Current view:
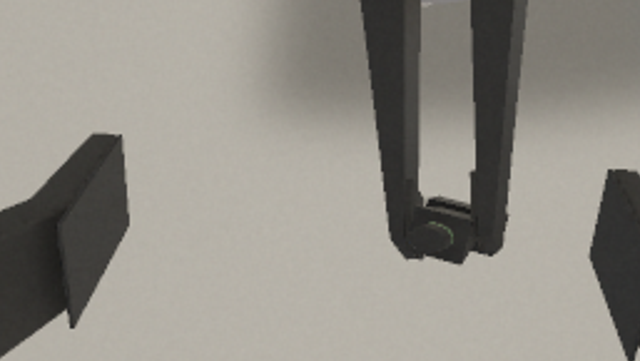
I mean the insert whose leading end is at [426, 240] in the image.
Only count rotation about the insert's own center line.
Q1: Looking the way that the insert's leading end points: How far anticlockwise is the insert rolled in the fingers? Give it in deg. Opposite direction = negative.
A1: 21
